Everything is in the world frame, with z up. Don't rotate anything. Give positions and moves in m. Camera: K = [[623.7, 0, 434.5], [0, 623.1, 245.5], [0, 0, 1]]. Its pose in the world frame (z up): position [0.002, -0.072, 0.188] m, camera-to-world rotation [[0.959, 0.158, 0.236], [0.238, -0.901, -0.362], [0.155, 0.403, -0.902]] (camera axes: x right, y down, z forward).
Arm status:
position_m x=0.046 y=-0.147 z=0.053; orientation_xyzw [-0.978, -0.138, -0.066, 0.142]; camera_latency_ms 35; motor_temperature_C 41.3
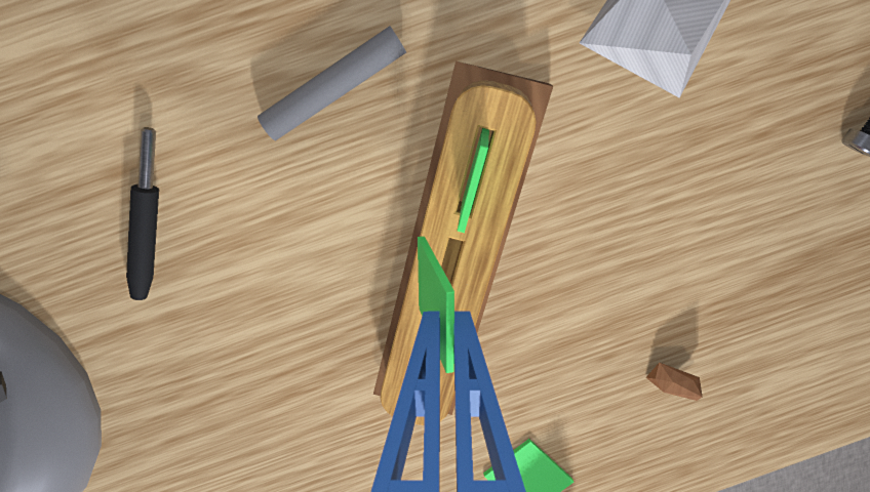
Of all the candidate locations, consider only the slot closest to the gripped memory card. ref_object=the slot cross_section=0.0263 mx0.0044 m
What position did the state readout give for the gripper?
x=0.046 y=-0.147 z=0.053
